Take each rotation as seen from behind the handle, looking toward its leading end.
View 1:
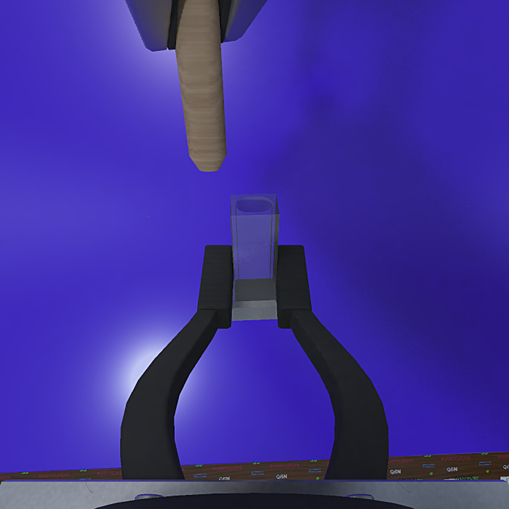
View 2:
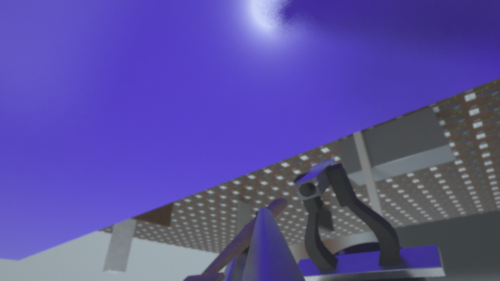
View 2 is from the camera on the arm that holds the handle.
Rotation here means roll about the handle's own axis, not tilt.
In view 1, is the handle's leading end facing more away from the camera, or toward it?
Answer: away

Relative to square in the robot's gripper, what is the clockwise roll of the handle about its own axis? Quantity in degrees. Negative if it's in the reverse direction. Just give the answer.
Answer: 28

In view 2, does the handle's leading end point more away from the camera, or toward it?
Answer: away
